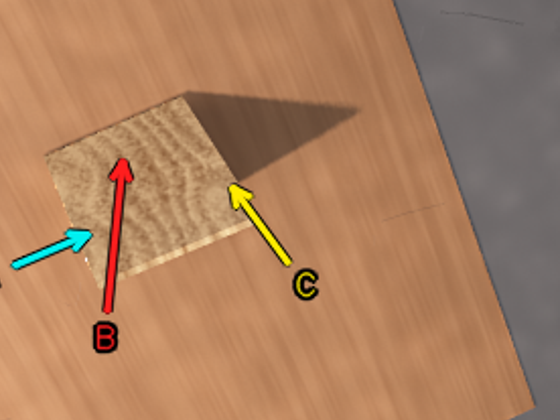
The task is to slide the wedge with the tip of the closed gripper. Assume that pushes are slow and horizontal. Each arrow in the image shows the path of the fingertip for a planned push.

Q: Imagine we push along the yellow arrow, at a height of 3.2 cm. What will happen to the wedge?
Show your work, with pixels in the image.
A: The push goes from (287, 262) to (233, 188).
In the image, it goes mostly up.
The center of mass is at (144, 198). Projected to the push's height, it's at (152, 205).
The push's line passes right of the center of mass.
Pushing up, right of the center of mass, turns it counterclockwise.
Answer: It slides, and turns counterclockwise by about 40° (seen from above).
